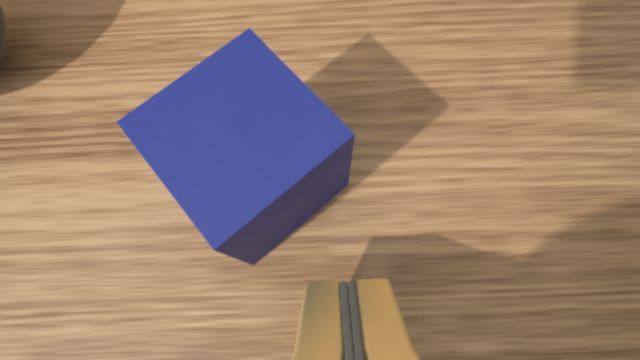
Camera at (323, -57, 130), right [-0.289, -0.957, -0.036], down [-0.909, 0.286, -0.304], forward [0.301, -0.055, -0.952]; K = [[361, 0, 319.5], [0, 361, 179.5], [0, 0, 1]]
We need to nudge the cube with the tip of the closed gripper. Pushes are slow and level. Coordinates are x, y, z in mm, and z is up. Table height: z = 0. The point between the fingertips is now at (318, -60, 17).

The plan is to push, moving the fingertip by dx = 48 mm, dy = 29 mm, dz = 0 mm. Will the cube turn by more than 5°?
Yes
